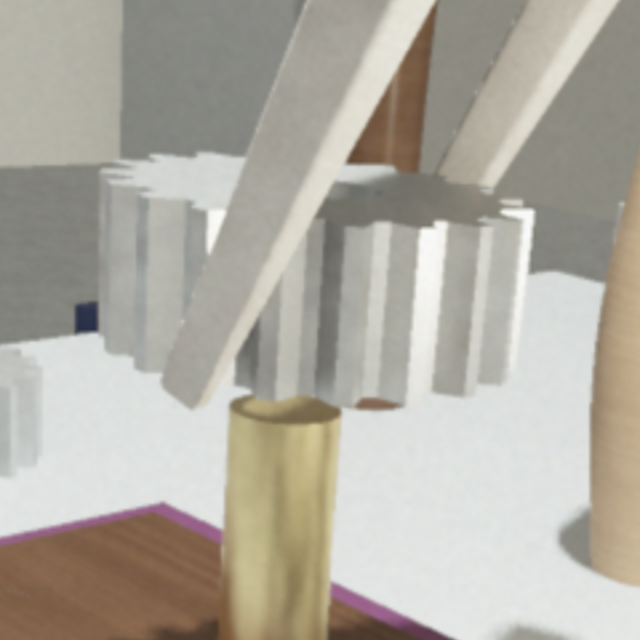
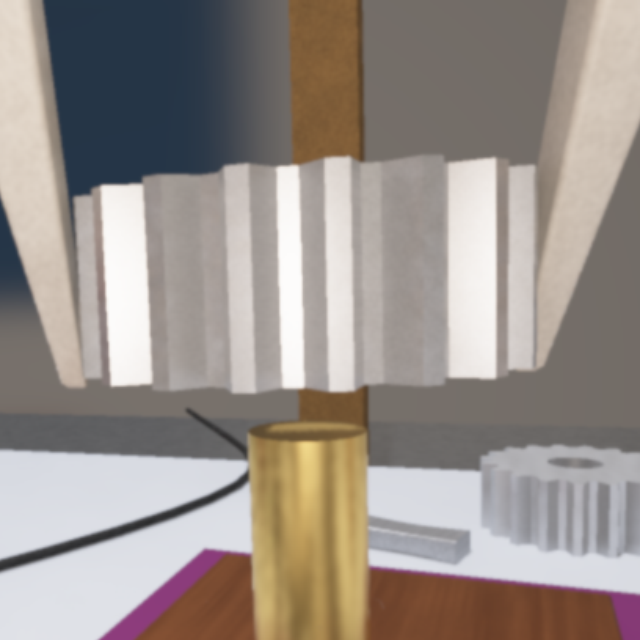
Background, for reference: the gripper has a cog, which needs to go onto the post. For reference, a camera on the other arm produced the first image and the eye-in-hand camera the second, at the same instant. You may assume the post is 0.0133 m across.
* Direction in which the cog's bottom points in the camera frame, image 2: [0.04, 0.99, 0.11]
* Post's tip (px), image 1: (285, 408)
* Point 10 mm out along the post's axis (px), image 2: (304, 342)
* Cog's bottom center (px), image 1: (310, 347)
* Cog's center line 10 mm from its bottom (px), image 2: (296, 270)
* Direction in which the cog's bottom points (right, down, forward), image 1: [-0.10, 0.92, 0.37]
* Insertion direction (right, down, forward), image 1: [-0.10, 0.92, 0.37]
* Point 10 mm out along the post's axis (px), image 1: (290, 324)
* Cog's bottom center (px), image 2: (299, 363)
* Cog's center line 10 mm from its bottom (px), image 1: (315, 260)

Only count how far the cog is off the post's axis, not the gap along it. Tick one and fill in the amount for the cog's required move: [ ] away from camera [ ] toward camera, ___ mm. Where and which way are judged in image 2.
Away from camera, 3 mm
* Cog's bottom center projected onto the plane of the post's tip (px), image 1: (305, 415)
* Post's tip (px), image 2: (306, 430)
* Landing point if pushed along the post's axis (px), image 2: (300, 435)
